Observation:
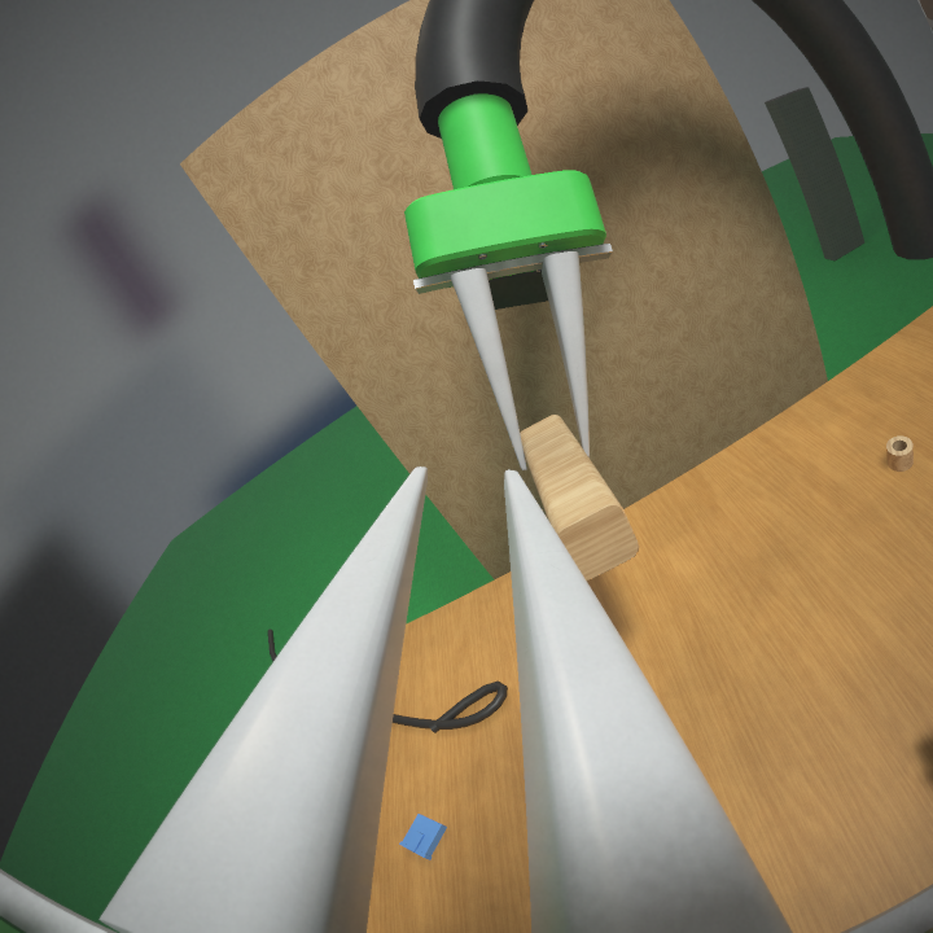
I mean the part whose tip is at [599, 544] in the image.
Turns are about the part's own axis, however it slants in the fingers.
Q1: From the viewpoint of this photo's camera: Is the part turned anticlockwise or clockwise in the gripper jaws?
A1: anticlockwise

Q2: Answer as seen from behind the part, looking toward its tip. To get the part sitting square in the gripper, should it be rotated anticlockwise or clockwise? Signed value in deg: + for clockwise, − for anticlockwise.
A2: -17
